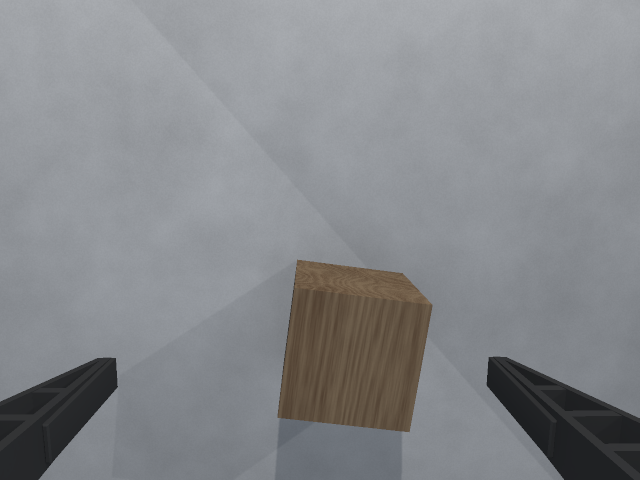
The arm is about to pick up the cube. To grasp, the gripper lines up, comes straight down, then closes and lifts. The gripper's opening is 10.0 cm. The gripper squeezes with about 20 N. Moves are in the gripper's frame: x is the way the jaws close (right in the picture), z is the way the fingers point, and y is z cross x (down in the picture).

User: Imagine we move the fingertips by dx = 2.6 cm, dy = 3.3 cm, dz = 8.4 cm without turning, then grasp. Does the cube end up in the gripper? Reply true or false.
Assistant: true
